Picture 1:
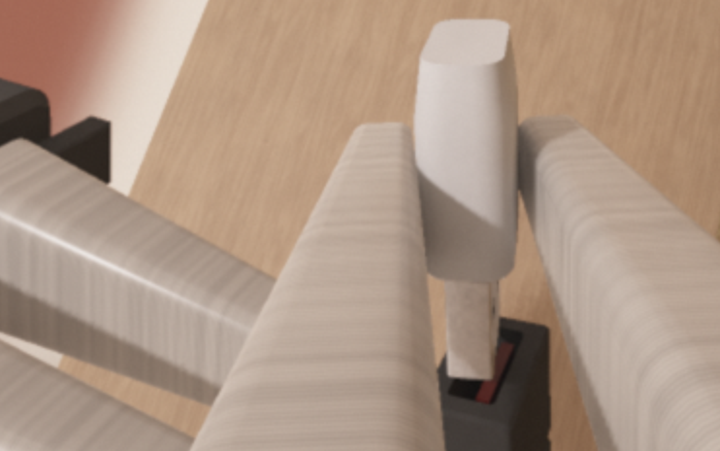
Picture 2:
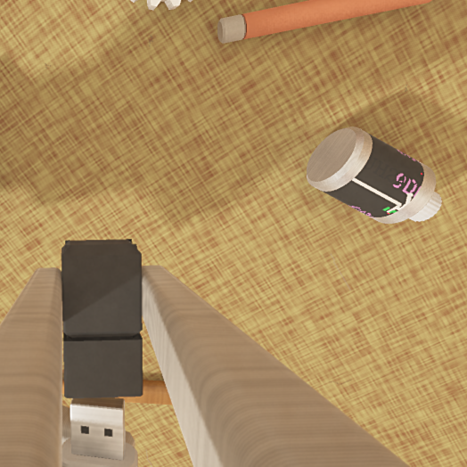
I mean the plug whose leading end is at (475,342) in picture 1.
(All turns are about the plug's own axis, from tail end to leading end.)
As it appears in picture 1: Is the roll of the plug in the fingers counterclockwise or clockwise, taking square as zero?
Clockwise
